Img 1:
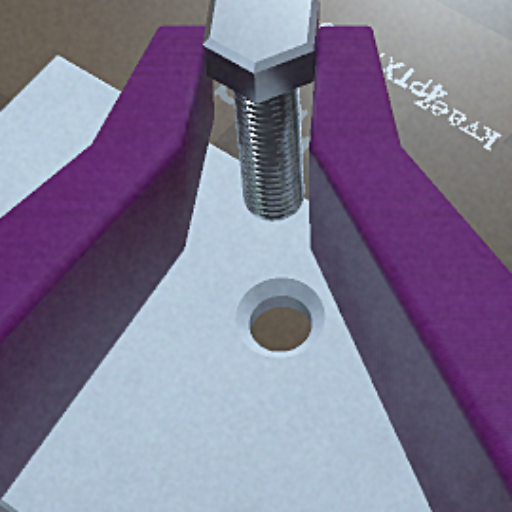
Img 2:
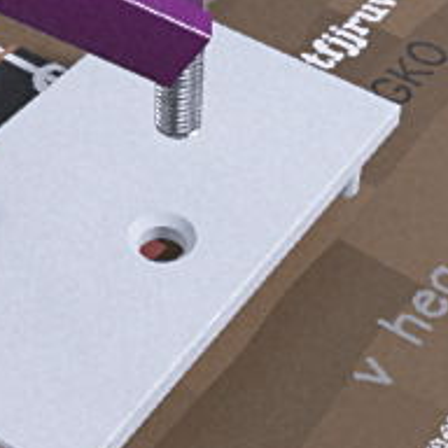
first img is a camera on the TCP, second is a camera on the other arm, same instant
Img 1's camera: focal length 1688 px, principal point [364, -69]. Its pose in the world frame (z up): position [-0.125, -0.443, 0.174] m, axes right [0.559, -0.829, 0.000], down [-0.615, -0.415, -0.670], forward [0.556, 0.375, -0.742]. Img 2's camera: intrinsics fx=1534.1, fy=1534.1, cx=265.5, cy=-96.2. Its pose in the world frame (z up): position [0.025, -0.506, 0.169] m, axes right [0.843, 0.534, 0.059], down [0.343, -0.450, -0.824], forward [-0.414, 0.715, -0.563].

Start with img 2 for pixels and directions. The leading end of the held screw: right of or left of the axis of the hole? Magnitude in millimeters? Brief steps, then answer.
Bottom at [178, 124], hole at [161, 237]
Gap along the axis ≈ 20.3 mm
Pushed straight in, it lands at [173, 237]
Its miss has a component of 12.1 px right
Scale that way ≈ 7.49 px/mm
Offset = 12.1 / 7.49 = 1.6 mm
Answer: Right, 1.6 mm
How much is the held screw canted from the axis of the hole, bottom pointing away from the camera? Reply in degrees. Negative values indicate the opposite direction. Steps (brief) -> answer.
Bottom at [178, 124]
10 mm back along its center line: [180, 64]
If it were straight, that would be at [180, 64]
The difference has a component of 0.0 px farther from the camera
At about 5.31 px/mm, that's 0.0 / 5.31 = 0.0 mm
Its top leans asin(0.0 / 10) = 0° that way
Answer: 0
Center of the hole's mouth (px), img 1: [280, 317]
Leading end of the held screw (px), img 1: [273, 196]
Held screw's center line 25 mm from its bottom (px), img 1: [262, 35]
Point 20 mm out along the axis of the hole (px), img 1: [272, 212]
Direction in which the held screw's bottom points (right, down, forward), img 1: [0.00, 0.67, 0.74]
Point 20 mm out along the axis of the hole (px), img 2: [165, 125]
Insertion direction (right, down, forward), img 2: [-0.06, 0.82, 0.56]
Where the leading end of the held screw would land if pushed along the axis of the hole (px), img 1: [281, 303]
